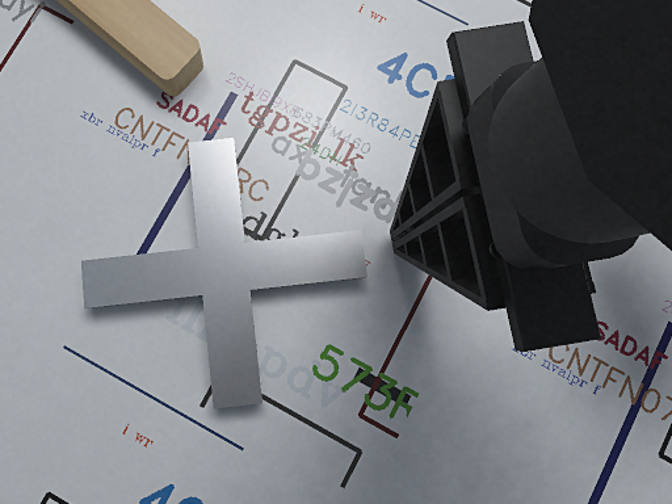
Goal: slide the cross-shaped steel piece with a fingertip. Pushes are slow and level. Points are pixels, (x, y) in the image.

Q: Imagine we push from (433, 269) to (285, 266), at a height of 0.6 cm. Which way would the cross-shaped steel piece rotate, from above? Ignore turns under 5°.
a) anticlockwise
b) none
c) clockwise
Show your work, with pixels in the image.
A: In the image, it goes mostly left.
The center of mass is at (224, 269).
The push's line passes through the center of mass.
Pushing left, through the center of mass, slides it with almost no turn.
Answer: b
